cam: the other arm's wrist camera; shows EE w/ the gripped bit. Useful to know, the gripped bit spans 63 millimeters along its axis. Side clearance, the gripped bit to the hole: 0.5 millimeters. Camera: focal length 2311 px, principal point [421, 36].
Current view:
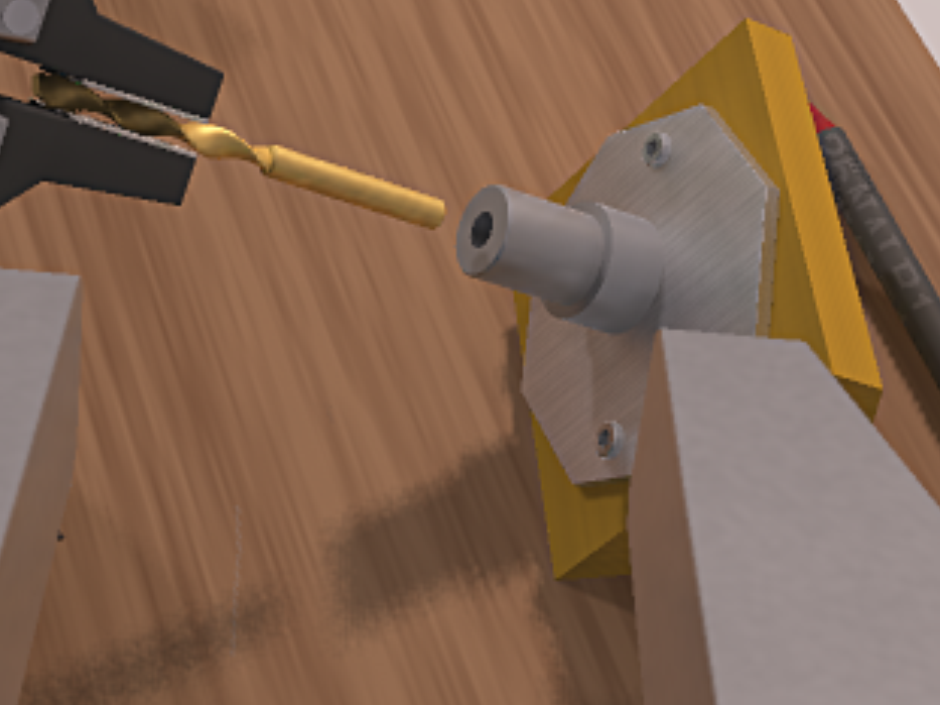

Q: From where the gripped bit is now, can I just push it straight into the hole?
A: Yes. It's lined up and straight, so guide it straight in.

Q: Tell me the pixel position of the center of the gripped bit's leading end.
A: [438, 215]

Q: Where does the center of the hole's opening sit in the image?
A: [481, 229]

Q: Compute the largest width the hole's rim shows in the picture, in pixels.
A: 38 px

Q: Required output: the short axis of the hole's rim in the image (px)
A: 20 px

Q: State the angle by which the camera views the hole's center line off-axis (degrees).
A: 59°

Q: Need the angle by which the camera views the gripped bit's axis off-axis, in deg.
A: 60°

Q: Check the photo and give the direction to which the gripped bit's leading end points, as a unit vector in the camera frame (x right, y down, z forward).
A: [0.82, 0.30, 0.48]

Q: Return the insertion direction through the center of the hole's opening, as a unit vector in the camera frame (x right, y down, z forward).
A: [0.83, 0.30, 0.48]

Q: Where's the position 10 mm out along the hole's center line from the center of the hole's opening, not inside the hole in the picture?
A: [423, 211]

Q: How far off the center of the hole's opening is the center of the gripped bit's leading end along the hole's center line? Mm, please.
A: 7.5 mm

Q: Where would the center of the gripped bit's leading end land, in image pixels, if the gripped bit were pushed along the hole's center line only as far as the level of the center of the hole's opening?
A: [481, 229]
